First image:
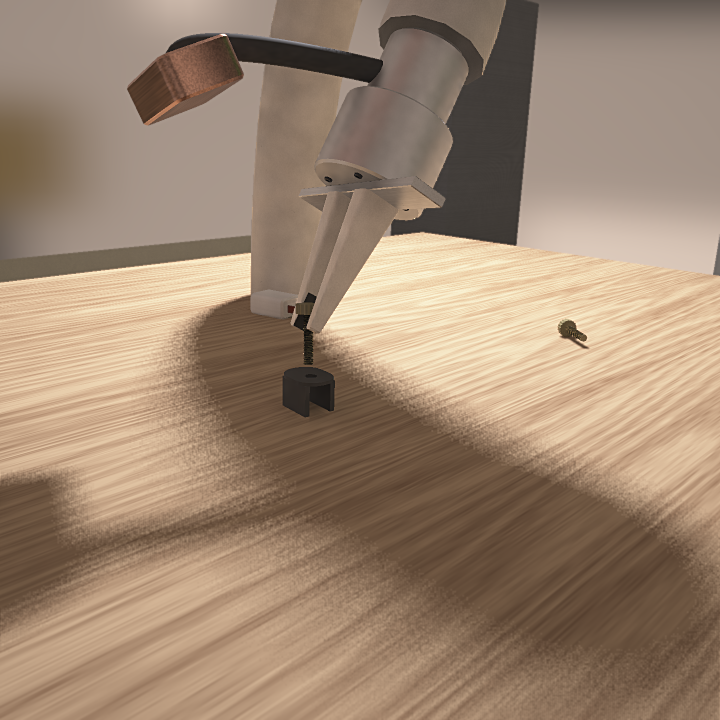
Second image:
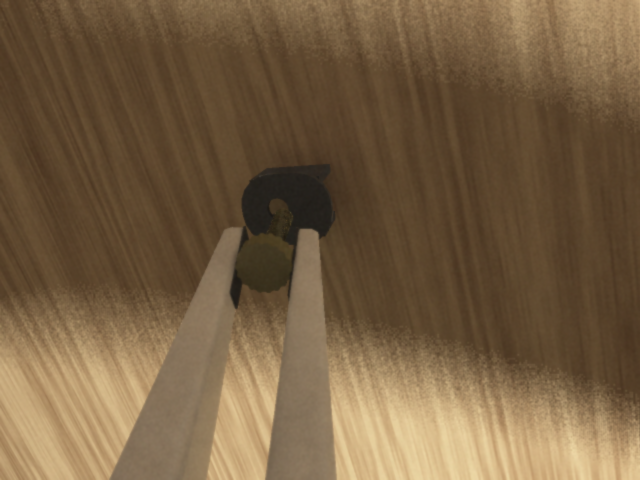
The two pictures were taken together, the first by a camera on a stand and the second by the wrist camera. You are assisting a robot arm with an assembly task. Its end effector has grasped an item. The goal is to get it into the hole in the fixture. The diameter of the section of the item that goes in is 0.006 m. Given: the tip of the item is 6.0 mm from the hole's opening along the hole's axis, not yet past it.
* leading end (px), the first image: (308, 364)
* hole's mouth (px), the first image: (310, 376)
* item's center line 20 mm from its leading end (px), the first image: (308, 330)
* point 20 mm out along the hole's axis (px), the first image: (311, 342)
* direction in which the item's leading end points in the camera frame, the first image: [-0.01, 0.99, 0.15]
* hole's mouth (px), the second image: (277, 209)
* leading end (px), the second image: (283, 216)
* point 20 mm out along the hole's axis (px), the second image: (257, 229)
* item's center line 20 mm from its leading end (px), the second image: (273, 243)
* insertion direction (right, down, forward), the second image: [0.21, -0.36, 0.91]
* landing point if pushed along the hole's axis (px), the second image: (288, 211)
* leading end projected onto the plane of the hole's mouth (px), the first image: (308, 374)
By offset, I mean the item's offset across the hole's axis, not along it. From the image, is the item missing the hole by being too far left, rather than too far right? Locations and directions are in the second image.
No
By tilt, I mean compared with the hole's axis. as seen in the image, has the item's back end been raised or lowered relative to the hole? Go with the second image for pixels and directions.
it's been lowered.
